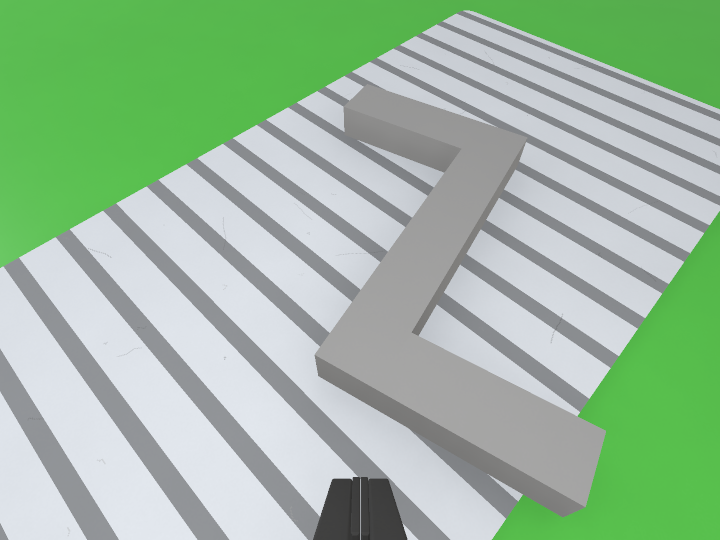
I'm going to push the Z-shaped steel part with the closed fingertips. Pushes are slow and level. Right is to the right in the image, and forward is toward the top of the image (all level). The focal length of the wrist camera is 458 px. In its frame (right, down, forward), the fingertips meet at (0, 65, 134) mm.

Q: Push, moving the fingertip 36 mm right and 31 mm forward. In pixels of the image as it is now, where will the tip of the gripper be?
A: (469, 391)

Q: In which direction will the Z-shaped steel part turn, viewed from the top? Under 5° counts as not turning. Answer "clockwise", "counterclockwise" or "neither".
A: counterclockwise

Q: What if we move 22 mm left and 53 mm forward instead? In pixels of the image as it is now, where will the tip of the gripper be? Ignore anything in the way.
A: (300, 332)
